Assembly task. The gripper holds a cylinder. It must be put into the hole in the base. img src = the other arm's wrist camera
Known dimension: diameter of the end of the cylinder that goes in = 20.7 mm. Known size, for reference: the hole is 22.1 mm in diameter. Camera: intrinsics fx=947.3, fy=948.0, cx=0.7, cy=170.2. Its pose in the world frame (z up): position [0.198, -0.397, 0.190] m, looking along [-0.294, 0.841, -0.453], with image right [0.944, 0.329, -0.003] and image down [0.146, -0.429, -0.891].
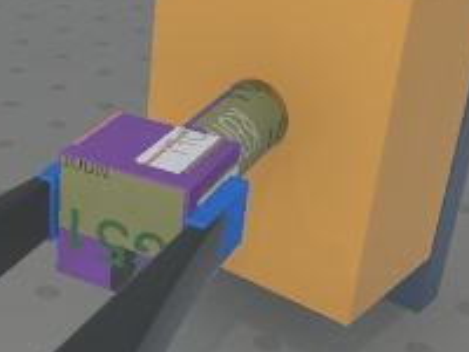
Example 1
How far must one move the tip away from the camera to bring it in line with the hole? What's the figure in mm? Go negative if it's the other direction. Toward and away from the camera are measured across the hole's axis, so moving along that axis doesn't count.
0.2

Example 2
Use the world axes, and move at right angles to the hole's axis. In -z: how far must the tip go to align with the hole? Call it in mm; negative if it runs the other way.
0.1

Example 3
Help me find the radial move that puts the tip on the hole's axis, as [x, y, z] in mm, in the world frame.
[-0.2, 0.1, -0.1]

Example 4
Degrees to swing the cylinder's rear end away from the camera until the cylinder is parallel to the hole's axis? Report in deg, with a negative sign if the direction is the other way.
9.2

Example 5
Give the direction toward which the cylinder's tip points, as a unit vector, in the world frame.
[0.27, 0.96, 0.00]

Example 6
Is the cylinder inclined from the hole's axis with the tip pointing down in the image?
no

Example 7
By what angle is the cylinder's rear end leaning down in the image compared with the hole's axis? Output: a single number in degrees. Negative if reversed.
7.3

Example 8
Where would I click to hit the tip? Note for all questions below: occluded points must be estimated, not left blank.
(250, 117)

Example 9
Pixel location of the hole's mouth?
(254, 114)

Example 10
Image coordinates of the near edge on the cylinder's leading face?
(273, 104)

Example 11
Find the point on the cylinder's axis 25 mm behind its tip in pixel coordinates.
(216, 147)

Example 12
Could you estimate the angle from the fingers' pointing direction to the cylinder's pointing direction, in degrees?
0.0 degrees

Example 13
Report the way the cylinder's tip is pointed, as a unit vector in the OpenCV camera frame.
[0.57, -0.37, 0.74]

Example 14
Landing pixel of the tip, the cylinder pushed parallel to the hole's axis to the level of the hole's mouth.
(255, 114)

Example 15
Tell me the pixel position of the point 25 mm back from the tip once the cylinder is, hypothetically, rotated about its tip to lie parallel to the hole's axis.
(199, 142)
